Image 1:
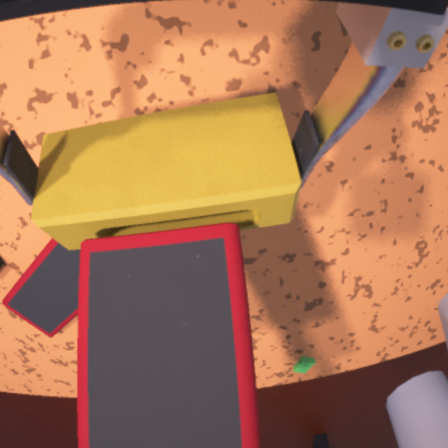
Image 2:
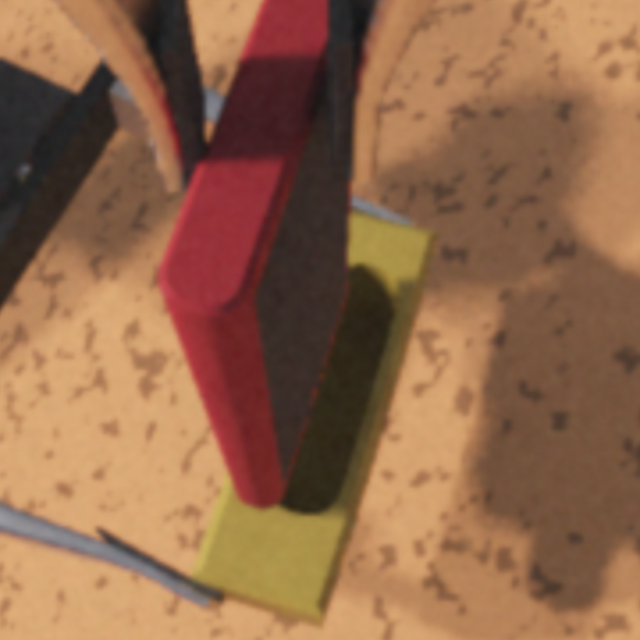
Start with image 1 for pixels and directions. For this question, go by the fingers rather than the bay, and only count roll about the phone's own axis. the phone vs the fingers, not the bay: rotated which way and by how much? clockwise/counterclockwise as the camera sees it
clockwise, 19.7°
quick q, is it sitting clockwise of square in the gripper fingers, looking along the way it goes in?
yes
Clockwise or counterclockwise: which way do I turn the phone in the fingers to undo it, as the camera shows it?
counterclockwise
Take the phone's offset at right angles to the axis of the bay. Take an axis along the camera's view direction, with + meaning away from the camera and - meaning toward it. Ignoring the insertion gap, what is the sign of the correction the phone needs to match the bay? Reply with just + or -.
+
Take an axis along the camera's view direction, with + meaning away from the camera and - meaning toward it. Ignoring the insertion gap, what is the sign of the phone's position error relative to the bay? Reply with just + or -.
-
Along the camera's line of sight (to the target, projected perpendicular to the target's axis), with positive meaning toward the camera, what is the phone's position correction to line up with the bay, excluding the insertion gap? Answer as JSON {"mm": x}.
{"mm": -6.7}
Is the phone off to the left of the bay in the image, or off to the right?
It's off to the left.
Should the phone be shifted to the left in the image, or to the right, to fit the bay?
It should be shifted to the right.
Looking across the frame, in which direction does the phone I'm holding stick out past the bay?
To the left.
